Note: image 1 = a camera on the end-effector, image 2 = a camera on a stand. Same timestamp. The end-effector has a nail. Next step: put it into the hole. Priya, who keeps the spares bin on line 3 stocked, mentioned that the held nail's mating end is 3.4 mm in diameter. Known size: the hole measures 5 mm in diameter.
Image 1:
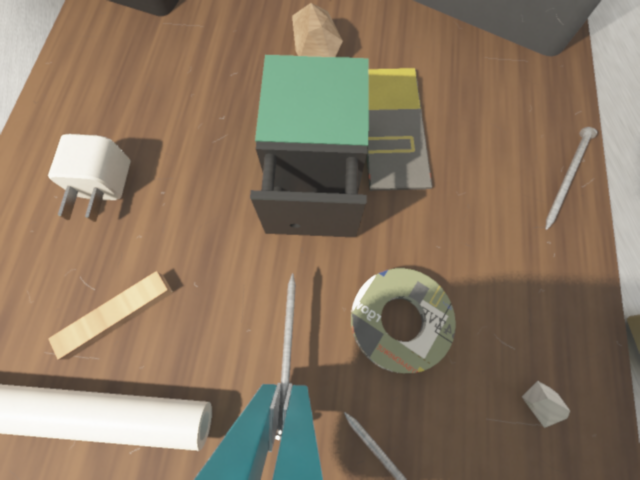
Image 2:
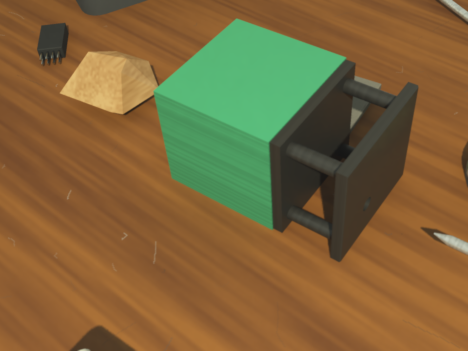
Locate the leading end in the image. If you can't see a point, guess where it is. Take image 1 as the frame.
(292, 273)

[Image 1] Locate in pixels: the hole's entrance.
(294, 225)

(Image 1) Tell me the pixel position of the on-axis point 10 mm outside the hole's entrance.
(293, 246)

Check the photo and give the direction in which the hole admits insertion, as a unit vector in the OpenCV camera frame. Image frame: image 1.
[0.05, -0.95, 0.32]

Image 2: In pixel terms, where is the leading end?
(434, 233)

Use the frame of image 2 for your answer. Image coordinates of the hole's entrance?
(367, 204)

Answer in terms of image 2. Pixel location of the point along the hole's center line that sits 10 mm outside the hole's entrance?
(395, 217)

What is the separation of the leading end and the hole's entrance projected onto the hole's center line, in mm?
22 mm

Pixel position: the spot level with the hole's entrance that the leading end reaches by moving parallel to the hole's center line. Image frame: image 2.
(367, 202)

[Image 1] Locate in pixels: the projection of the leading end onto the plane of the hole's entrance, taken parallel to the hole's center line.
(296, 225)

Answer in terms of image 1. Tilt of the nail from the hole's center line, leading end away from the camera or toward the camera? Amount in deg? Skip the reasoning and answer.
0°

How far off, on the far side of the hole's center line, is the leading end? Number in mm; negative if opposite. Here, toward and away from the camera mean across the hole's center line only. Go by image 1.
0
